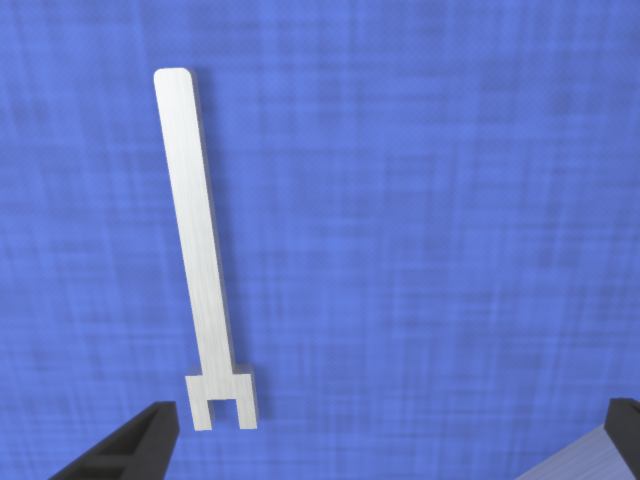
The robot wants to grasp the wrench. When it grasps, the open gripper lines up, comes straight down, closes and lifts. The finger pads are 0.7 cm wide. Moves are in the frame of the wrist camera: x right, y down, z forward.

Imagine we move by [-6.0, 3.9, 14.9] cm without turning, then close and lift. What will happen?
It's held firmly, and lifts cleanly.
